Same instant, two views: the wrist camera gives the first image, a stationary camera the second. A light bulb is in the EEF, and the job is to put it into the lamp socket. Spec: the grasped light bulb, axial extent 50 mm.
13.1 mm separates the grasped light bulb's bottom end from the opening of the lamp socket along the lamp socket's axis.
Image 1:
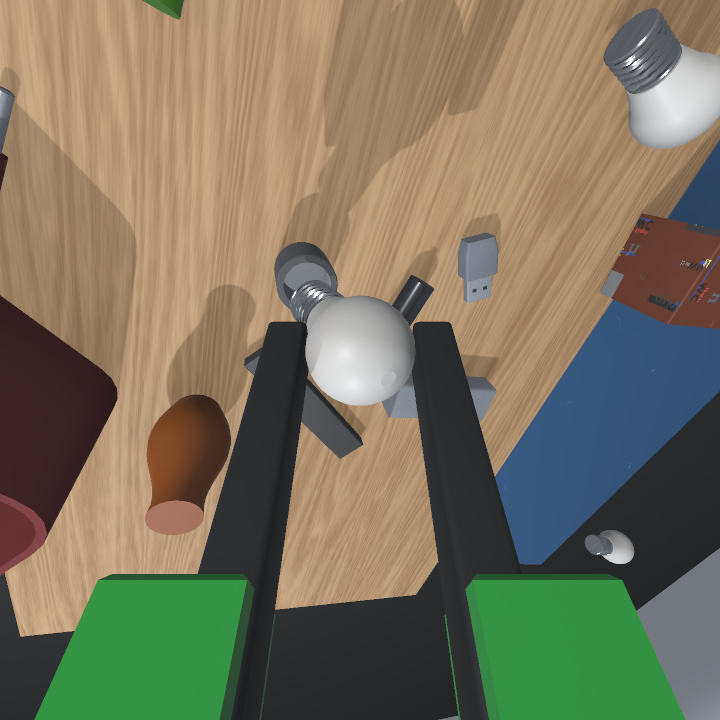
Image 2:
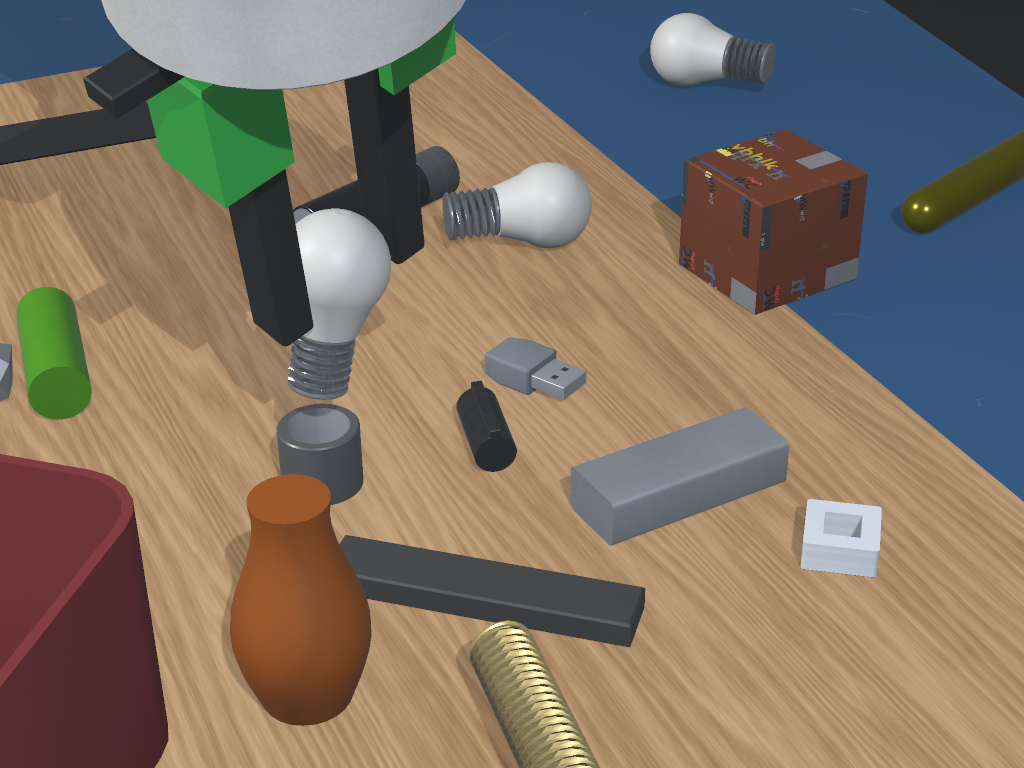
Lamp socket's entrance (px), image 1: (307, 286)
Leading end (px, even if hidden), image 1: (312, 302)
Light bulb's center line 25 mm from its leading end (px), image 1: (343, 333)
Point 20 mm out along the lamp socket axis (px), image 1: (314, 307)
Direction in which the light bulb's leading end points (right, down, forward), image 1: [-0.46, -0.48, 0.74]
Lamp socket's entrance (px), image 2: (318, 425)
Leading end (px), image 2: (317, 387)
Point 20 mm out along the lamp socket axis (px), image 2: (312, 363)
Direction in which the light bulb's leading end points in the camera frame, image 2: [-0.17, 0.90, 0.40]
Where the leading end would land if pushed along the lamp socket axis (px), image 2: (320, 427)
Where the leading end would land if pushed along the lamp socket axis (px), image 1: (308, 289)
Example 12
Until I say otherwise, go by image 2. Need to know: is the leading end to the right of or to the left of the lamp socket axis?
Right
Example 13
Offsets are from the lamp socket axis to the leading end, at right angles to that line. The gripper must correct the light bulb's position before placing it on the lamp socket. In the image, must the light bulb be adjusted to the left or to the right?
To the left
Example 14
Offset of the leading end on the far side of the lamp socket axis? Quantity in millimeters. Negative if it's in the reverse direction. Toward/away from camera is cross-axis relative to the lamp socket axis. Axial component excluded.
-0.9
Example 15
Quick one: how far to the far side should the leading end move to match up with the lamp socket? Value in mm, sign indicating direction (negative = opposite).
0.9
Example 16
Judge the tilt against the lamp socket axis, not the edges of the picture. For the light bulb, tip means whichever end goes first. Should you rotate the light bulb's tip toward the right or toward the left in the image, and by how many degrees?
Toward the right, 12°
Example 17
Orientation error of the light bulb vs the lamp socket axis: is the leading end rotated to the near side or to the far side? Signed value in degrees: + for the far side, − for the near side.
-7
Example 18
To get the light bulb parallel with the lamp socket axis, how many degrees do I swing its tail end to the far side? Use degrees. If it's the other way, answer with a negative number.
-7
